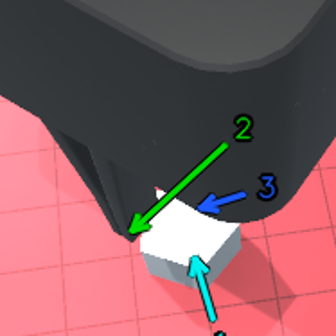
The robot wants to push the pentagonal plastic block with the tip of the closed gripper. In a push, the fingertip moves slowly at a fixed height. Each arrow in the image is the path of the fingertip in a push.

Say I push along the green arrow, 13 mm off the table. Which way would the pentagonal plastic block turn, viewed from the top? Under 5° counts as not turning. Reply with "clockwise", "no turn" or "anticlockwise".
anticlockwise
